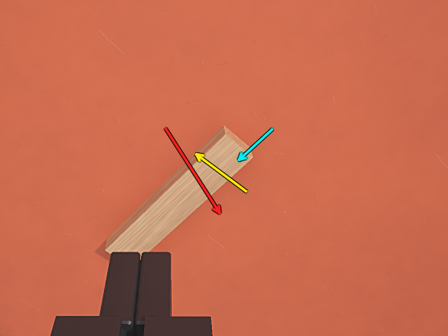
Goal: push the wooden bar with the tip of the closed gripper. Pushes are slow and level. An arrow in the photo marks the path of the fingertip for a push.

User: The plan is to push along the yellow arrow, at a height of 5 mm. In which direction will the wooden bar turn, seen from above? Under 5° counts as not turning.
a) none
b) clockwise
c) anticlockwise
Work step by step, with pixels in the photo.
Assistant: The push goes from [246, 191] to [196, 154].
In the photo, it goes mostly left.
The center of mass is at [174, 201].
The push's line passes above the center of mass.
Pushing left, above the center of mass, turns it counterclockwise.
Answer: c
